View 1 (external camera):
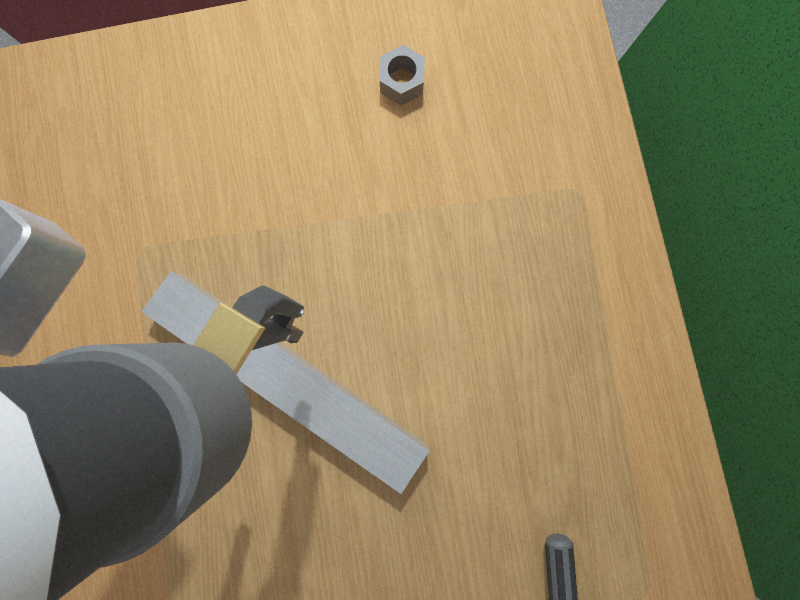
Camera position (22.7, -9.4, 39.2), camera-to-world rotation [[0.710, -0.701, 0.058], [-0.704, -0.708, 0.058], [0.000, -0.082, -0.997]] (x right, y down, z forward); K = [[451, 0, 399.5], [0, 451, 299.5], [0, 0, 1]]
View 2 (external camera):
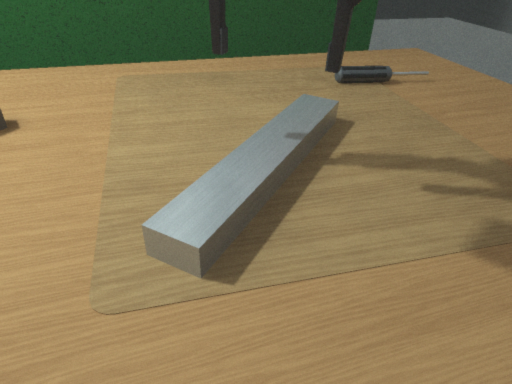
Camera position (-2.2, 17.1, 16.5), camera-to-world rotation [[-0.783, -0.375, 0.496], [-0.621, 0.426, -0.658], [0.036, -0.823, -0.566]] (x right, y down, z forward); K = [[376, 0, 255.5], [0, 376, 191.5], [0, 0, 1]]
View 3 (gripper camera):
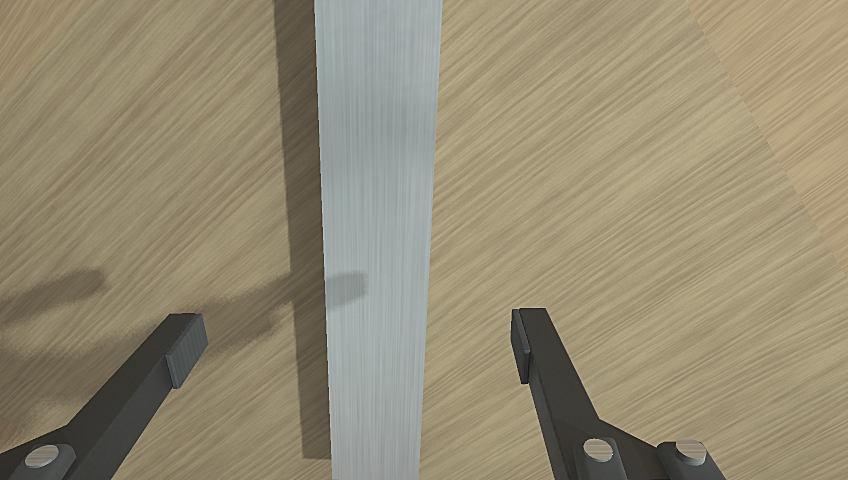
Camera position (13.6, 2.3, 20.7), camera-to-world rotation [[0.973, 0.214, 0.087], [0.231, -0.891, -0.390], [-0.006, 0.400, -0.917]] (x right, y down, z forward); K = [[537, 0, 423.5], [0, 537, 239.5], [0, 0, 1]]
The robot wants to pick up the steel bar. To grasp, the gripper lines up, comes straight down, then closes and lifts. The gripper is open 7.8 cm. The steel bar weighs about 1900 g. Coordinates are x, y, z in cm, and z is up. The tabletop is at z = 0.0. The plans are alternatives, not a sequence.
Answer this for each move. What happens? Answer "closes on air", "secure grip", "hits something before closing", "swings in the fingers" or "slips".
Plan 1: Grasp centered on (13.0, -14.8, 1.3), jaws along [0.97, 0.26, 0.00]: hits something before closing
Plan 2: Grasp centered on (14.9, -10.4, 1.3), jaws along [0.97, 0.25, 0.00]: swings in the fingers
